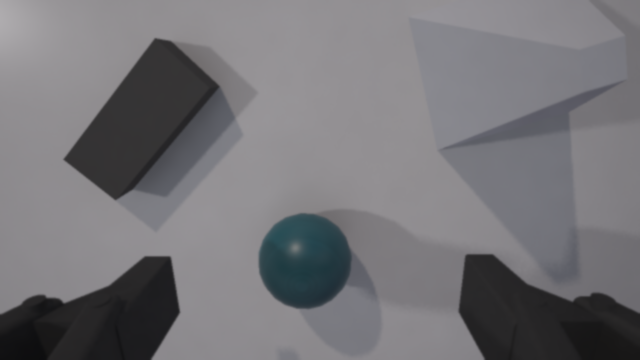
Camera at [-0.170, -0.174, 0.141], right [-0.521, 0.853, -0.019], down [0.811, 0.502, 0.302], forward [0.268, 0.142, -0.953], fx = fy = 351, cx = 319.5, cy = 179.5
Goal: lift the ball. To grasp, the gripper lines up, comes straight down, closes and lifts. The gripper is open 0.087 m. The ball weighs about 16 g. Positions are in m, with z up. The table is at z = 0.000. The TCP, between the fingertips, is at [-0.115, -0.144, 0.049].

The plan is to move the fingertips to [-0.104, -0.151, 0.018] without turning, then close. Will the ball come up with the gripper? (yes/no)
yes

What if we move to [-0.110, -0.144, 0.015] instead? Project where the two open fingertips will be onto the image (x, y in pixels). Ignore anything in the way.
[205, 245] and [422, 244]
